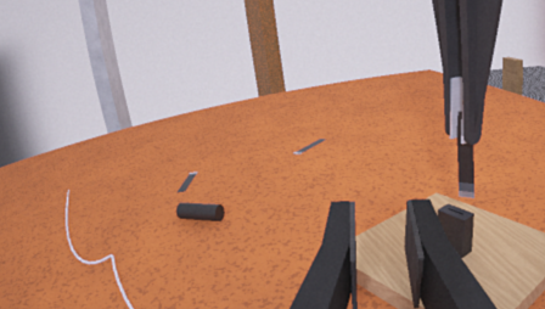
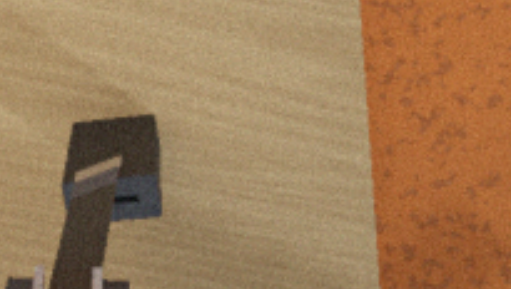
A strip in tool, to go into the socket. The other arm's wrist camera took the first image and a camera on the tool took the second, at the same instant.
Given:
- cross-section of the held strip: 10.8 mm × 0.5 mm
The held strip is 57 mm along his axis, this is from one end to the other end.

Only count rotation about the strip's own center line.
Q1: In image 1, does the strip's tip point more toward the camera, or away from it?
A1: away
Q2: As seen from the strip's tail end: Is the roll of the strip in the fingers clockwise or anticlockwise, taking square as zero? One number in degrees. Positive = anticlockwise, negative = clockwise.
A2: 28
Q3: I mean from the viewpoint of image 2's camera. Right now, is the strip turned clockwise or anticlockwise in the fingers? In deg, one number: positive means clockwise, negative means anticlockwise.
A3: -28
